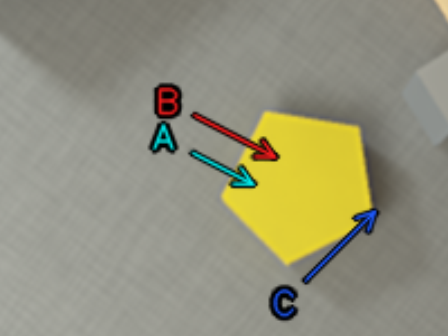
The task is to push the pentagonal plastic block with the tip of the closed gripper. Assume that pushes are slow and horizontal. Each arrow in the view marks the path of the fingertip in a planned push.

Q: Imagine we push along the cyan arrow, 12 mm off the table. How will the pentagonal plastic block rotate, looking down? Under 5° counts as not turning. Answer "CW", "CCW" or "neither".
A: CCW
